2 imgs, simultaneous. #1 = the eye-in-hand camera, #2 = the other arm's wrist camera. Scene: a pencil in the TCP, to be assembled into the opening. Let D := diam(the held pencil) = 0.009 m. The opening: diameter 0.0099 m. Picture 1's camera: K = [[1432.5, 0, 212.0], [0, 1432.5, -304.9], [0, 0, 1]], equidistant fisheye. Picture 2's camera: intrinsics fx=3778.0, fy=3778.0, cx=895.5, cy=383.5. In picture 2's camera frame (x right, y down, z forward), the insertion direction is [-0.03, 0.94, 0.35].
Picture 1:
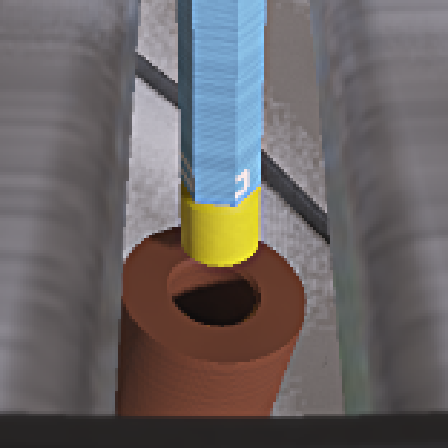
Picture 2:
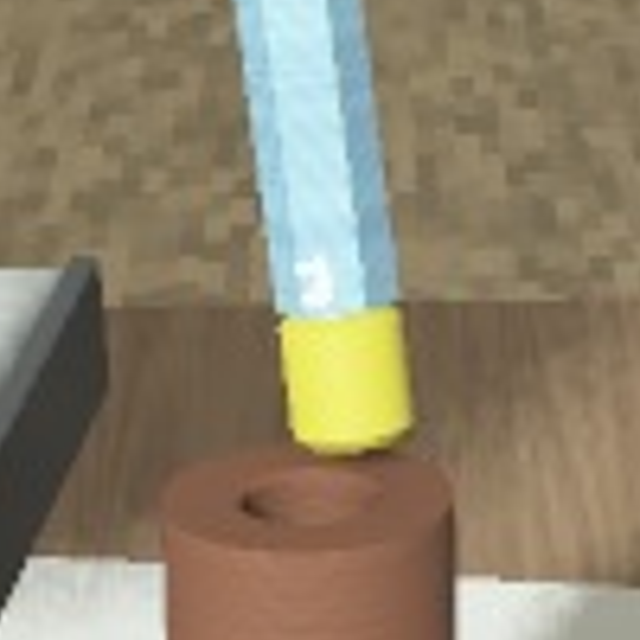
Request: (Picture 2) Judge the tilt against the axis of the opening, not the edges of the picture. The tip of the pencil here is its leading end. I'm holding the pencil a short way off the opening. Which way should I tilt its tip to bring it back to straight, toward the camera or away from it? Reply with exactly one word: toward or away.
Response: away

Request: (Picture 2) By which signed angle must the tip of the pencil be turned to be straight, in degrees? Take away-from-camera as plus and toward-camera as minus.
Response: +8.8°

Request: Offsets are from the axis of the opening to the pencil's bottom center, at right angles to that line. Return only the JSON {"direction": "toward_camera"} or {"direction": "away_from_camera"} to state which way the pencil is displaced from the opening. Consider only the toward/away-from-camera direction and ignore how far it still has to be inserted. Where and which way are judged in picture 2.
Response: {"direction": "away_from_camera"}

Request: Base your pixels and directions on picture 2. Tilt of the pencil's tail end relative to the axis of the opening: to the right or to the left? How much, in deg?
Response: left, 6.0 deg

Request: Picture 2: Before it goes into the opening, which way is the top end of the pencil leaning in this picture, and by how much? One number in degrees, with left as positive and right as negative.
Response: 6.0°

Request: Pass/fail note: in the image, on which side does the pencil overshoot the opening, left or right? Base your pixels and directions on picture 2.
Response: Right
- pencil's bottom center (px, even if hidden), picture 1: (219, 244)
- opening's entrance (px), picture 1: (213, 290)
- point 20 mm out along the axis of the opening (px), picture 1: (248, 167)
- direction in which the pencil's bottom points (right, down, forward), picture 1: [0.00, 0.92, 0.40]
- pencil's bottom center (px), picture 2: (355, 439)
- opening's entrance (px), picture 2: (308, 495)
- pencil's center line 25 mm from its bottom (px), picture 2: (312, 108)
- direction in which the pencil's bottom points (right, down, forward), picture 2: [0.10, 0.97, 0.22]
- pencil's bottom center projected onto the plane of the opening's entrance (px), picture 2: (356, 482)
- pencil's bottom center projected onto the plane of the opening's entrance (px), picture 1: (214, 264)
